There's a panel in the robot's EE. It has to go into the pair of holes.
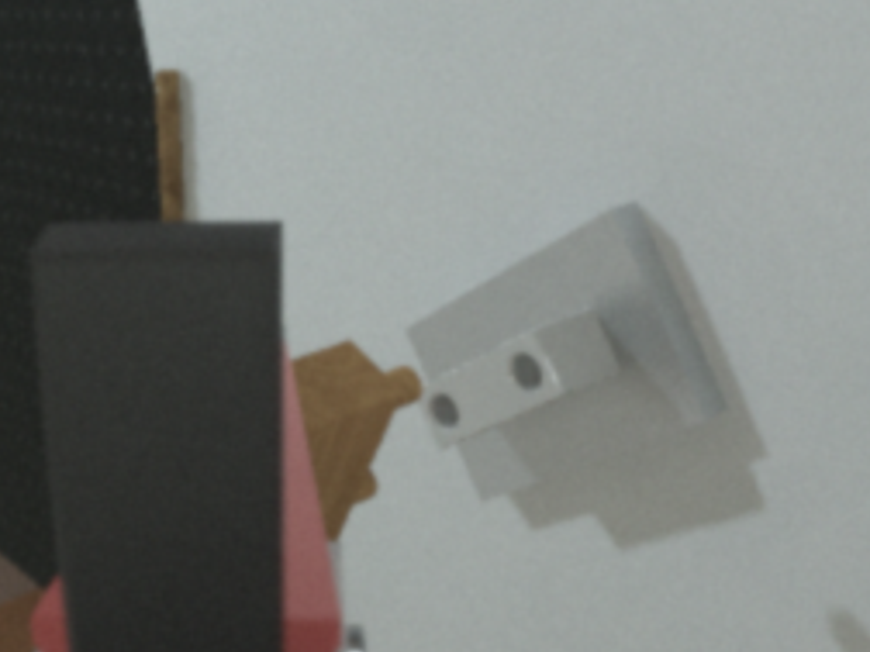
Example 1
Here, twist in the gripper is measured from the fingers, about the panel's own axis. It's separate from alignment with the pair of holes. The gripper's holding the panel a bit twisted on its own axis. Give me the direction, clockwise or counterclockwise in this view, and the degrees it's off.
Clockwise, 25.7°

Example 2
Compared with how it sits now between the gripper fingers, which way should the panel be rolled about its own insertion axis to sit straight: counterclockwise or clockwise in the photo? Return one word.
counterclockwise

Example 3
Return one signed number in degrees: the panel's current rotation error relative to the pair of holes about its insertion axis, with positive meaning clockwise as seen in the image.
-28.5

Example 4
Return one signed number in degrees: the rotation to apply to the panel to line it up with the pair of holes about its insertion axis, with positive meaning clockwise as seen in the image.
28.5

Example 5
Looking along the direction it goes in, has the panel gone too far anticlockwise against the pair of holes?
Yes
